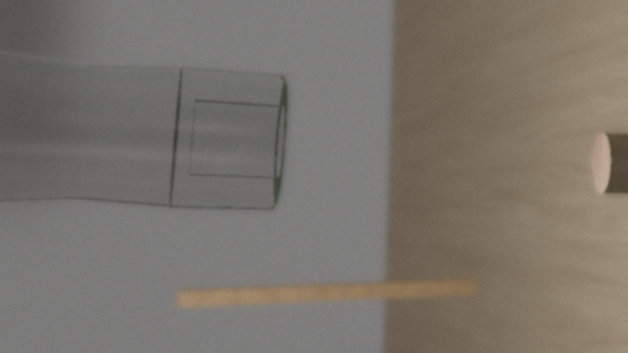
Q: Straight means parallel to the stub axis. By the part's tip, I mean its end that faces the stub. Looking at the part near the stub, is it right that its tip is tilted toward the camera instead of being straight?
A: No
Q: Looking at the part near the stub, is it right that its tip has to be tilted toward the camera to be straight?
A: Yes
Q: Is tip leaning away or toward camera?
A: away
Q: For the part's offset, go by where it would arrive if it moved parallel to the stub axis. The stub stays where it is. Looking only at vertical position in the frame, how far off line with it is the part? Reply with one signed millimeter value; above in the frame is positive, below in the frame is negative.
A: +1.0 mm
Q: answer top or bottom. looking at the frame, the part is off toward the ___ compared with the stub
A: top
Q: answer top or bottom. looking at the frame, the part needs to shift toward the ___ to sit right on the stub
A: bottom
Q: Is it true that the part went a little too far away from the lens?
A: Yes
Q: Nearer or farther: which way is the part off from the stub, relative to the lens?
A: Farther
